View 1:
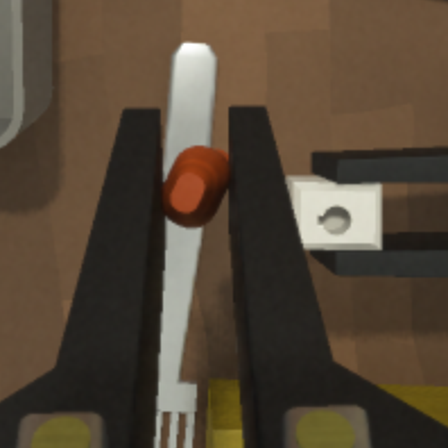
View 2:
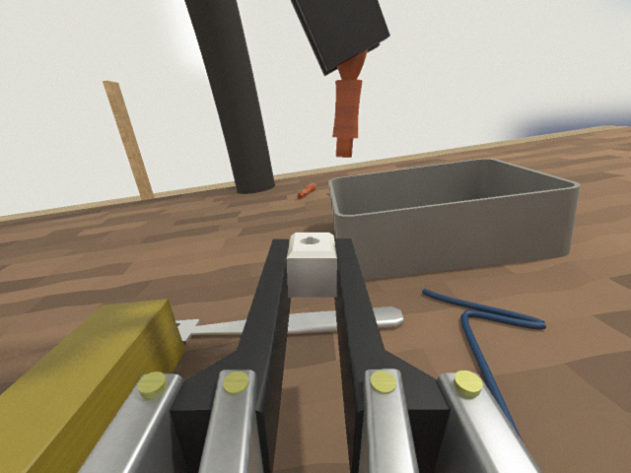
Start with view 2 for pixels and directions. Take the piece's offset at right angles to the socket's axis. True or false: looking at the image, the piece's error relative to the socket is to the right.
True
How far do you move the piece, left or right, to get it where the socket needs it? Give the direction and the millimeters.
12.5 mm left
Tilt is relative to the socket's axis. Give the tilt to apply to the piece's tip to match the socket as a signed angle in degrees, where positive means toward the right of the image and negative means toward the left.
+3°
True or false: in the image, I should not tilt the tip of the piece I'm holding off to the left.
True
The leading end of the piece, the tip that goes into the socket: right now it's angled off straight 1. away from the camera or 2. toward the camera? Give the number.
2
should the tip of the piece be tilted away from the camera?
yes
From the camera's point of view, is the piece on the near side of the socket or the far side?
The far side.
